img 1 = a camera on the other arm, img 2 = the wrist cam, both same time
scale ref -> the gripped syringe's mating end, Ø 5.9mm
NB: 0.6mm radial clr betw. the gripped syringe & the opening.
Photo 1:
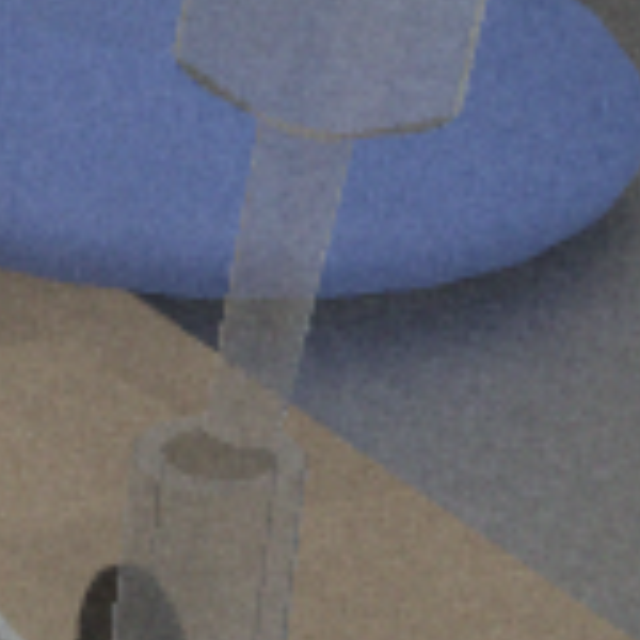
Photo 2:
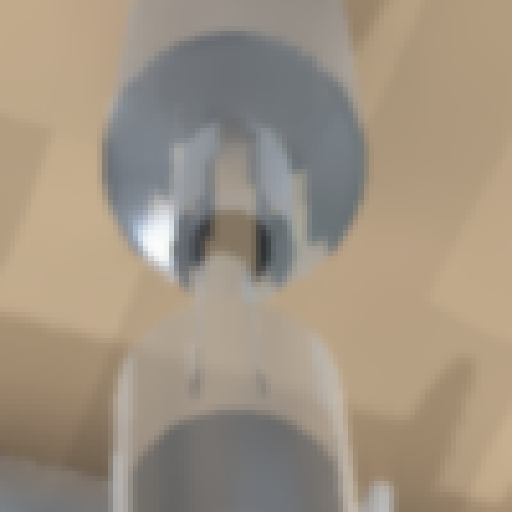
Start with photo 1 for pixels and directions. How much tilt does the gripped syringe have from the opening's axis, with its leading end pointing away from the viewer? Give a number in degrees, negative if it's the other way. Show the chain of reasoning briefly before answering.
Leading end at (241, 430)
20 mm back along its center line: (306, 131)
If it were straight, that would be at (276, 125)
The difference has a component of 1.6 px toward the viewer
At about 5.95 px/mm, that's 1.6 / 5.95 = 0.3 mm
Its back end leans asin(0.3 / 20) = 1° that way, so its leading end points away from the viewer
=> 1

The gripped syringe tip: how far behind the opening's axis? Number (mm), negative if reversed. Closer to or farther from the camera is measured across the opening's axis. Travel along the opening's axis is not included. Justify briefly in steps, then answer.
Photo 1: leading end at (241, 430), opening at (220, 454)
Photo 2: leading end at (222, 279), opening at (231, 250)
Let g be the gap along the axis, d the offset away from photo 1's camera, and s the offset to the right in photo 1
s ≈ 1.2 mm
In photo 1 it looks 1.6 mm out along the axis: 0.9 g + 0.43 d = 1.6
In photo 2 it looks -0.7 mm across the axis (right is positive): 0.86 d + 0.52 s = -0.7
Solving: g = 2.5 mm, d = -1.5 mm
=> -1.5

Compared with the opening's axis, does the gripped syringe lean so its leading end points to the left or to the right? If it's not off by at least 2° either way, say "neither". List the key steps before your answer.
Leading end at (241, 430)
20 mm back along its center line: (306, 131)
If it were straight, that would be at (276, 125)
The difference has a component of 30.3 px to the right
At about 16.54 px/mm, that's 30.3 / 16.54 = 1.8 mm
Its back end leans asin(1.8 / 20) = 5° that way, so its leading end points to the left
=> Left

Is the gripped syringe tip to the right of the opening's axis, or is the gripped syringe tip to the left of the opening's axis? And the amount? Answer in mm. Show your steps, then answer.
Leading end at (241, 430), opening at (220, 454)
Gap along the axis ≈ 2.5 mm
Pushed straight in, it lands at (237, 467)
Its miss has a component of 18.8 px to the right
Scale that way ≈ 16.16 px/mm
Offset = 18.8 / 16.16 = 1.2 mm
=> 1.2 mm right
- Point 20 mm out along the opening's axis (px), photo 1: (254, 153)
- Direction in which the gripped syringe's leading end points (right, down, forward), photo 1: [-0.22, 0.95, 0.21]
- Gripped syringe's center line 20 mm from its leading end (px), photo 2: (228, 383)
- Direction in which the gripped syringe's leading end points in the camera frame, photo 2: [-0.03, -0.60, 0.80]
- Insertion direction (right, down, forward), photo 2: [0.00, -0.53, 0.85]
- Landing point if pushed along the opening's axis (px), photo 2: (223, 269)
